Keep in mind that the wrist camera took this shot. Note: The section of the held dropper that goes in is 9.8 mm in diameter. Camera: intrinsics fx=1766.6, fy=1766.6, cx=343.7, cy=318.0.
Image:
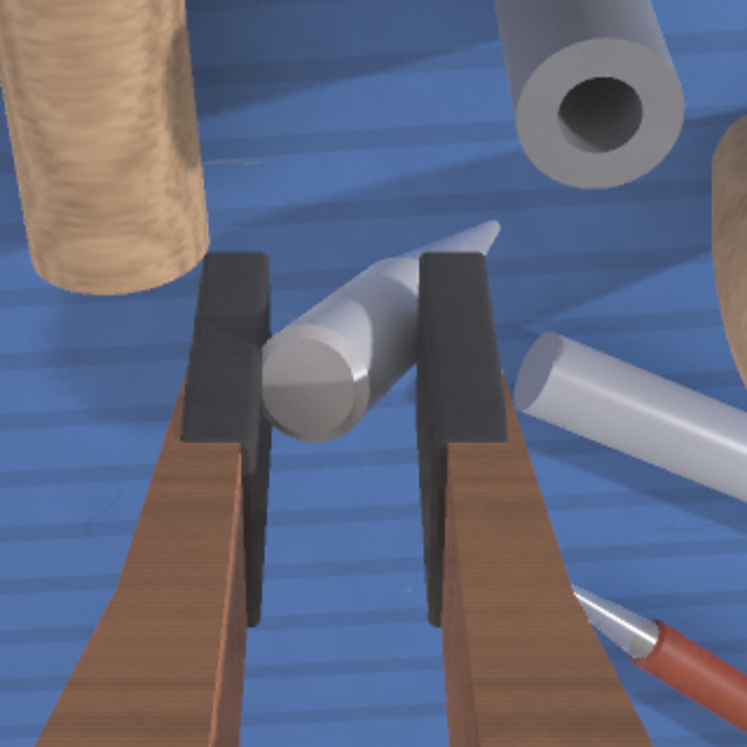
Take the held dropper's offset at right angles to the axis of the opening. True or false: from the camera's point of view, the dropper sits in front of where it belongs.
False
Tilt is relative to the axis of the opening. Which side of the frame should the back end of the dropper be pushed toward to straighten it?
Right
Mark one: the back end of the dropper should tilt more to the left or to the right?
right
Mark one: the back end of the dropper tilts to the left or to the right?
left
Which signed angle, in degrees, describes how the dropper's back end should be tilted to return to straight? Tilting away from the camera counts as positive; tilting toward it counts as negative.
+24°
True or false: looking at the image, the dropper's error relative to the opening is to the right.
False
